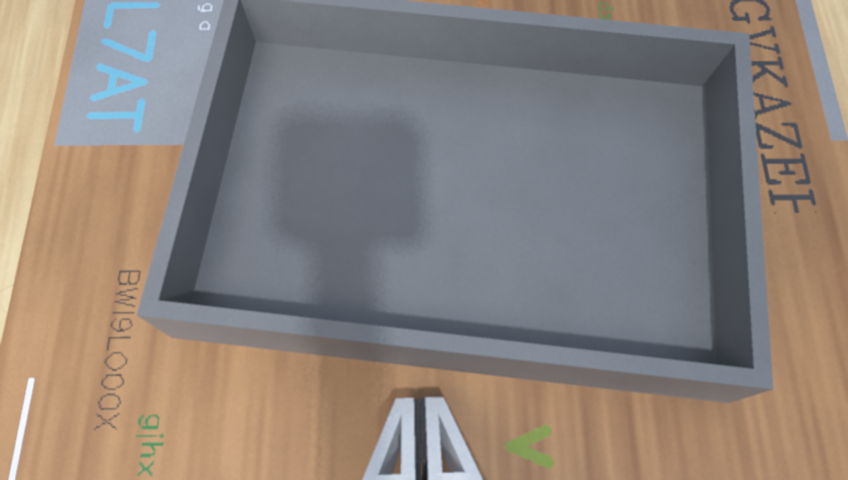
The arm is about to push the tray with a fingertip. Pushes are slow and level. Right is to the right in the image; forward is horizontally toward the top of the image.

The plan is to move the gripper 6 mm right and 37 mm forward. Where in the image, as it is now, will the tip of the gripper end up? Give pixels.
(442, 263)

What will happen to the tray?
It slides along with almost no turn.

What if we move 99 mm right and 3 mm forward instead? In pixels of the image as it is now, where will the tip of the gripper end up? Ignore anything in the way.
(827, 396)

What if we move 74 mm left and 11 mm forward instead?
(119, 362)

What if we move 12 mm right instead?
(468, 409)
